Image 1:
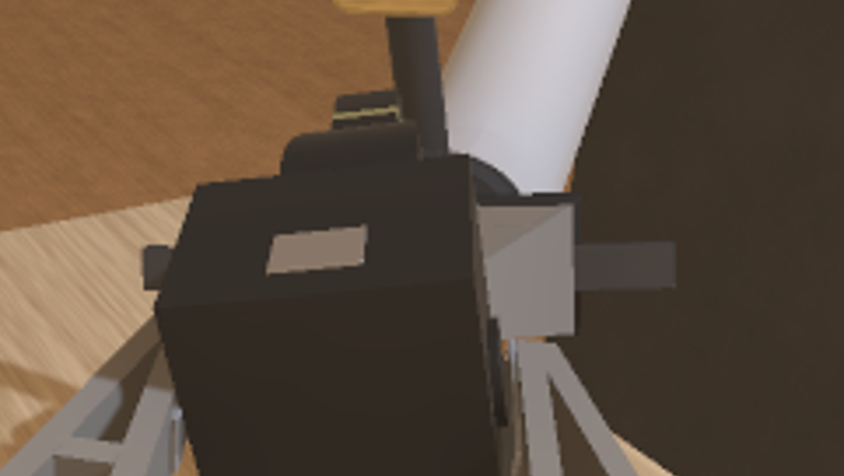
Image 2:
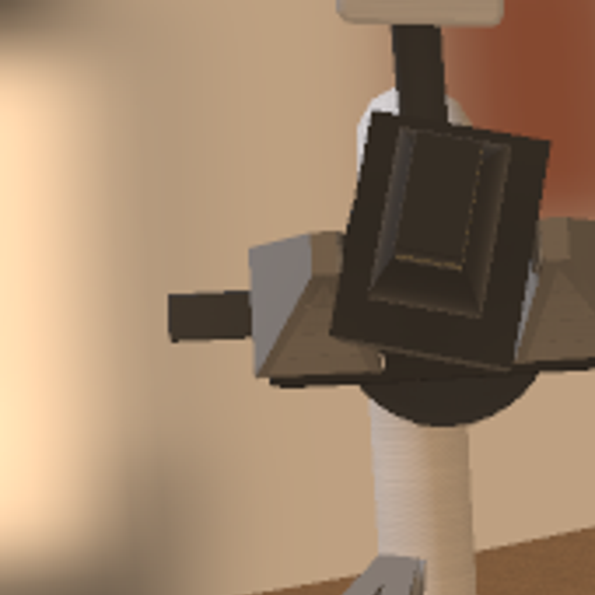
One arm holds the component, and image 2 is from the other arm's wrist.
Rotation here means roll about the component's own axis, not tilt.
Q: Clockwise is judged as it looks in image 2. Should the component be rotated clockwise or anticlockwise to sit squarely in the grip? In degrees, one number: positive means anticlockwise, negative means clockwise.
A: 13.7
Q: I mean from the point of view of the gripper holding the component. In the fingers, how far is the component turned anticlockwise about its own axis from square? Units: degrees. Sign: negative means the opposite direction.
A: 13.7
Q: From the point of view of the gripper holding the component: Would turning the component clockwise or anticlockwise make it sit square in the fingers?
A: clockwise
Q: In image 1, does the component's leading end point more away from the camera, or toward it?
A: away
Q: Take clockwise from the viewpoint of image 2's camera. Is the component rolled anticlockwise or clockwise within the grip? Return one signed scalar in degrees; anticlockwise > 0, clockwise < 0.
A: -13.7
